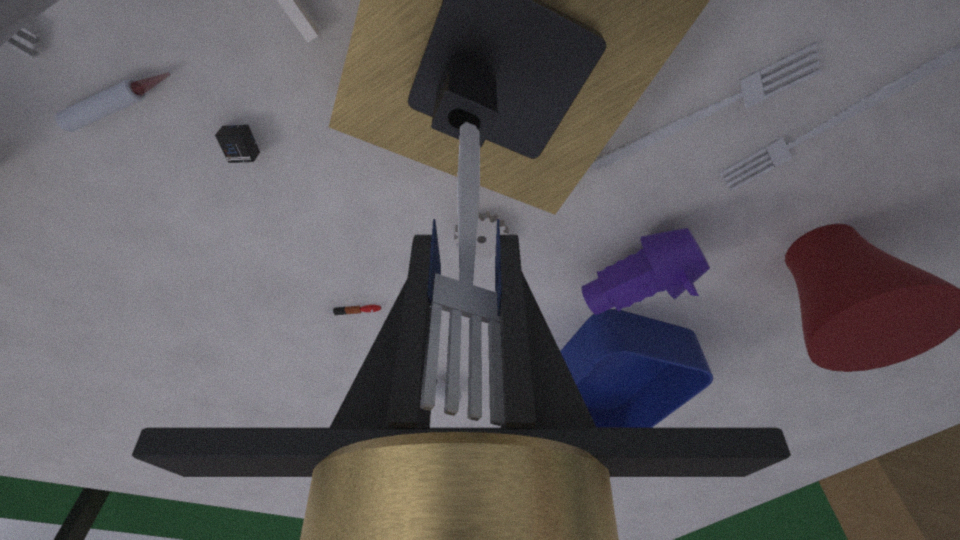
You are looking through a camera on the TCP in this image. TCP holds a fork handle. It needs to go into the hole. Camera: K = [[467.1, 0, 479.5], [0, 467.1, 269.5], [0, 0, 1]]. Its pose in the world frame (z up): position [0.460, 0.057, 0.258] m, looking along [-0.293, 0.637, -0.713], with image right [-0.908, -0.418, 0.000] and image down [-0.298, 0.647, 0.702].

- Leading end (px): (470, 125)
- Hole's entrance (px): (464, 121)
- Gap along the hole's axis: 2.9 mm

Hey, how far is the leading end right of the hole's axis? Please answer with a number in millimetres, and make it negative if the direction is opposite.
+2.5

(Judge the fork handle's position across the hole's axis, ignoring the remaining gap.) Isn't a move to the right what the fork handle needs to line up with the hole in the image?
No
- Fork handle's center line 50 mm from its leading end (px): (468, 198)

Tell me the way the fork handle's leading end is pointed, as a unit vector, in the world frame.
[0.00, 0.01, -1.00]

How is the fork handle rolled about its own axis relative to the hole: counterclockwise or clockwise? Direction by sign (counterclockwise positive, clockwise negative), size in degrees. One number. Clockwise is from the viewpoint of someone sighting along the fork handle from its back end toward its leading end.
0.0
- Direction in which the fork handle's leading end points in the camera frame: [0.00, -0.70, 0.72]

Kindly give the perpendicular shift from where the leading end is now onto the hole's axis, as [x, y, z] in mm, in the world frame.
[2.5, 0.5, 0.0]
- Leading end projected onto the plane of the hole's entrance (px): (470, 122)

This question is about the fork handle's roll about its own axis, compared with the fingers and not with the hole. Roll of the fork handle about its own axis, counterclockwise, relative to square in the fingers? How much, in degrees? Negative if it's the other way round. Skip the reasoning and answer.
-24.7
